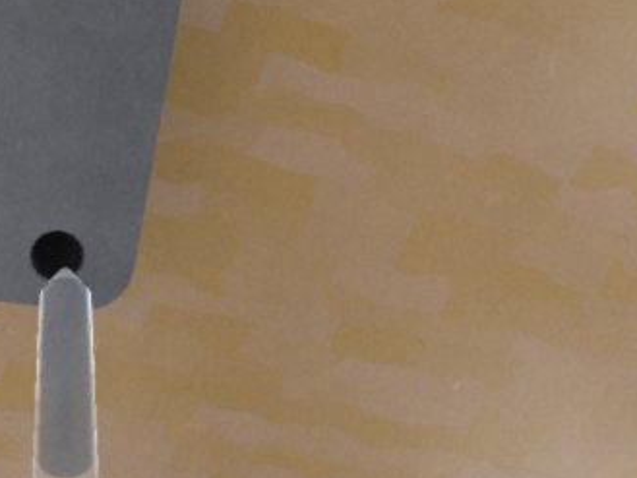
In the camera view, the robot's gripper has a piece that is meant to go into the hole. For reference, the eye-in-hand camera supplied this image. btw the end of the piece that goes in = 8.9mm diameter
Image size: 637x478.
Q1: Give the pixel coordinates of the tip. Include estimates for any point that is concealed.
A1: [65, 273]

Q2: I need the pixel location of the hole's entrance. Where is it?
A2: [57, 257]

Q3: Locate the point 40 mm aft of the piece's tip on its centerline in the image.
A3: [65, 426]

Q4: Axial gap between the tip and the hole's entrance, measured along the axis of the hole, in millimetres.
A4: 12 mm

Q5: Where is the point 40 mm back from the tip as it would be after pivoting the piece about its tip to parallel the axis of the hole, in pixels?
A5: [71, 382]

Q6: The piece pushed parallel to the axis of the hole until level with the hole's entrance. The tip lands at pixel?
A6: [64, 249]

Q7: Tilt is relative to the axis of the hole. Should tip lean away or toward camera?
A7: away

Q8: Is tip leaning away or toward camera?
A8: toward

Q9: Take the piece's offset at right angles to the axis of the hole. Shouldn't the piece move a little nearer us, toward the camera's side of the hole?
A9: No

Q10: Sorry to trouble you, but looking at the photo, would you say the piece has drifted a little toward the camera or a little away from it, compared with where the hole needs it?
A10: toward

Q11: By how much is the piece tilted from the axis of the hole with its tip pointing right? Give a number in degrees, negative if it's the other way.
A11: +2

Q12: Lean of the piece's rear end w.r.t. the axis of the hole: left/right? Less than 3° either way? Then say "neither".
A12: neither
